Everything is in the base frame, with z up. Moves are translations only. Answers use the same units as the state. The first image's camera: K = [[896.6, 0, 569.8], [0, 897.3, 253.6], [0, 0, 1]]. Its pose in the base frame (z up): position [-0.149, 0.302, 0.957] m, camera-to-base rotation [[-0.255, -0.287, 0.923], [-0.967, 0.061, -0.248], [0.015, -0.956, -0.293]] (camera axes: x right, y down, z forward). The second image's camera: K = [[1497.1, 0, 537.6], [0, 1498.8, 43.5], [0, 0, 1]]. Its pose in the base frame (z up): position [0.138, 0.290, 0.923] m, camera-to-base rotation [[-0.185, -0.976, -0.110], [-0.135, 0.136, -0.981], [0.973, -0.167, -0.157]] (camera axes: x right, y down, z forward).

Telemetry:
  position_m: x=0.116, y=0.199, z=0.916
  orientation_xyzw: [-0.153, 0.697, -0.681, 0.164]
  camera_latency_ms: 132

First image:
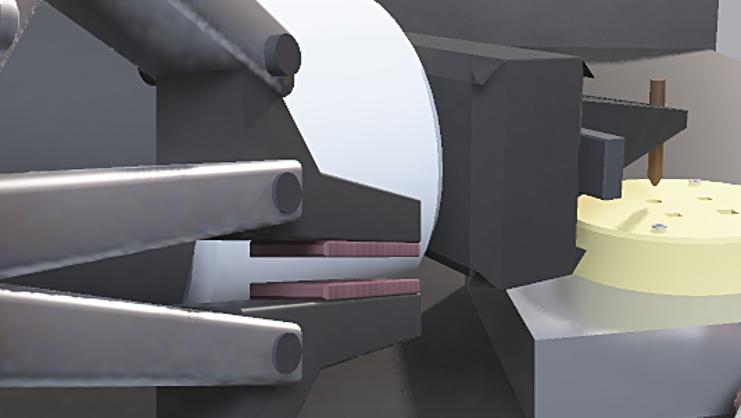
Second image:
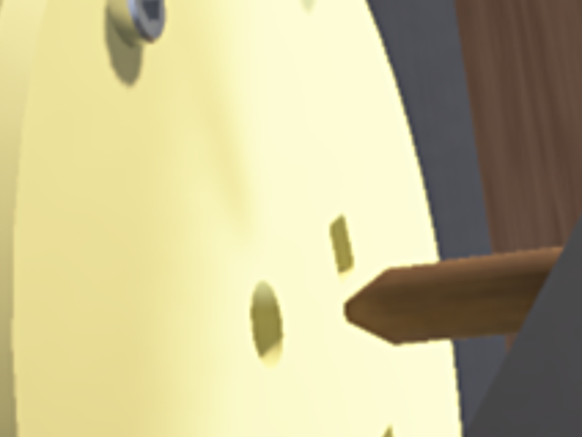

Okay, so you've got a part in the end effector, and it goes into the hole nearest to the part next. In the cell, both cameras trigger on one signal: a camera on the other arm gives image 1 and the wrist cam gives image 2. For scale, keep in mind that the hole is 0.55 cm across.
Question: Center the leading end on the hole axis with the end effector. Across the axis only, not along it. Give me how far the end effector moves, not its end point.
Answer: x=0.000, y=0.000, z=0.000
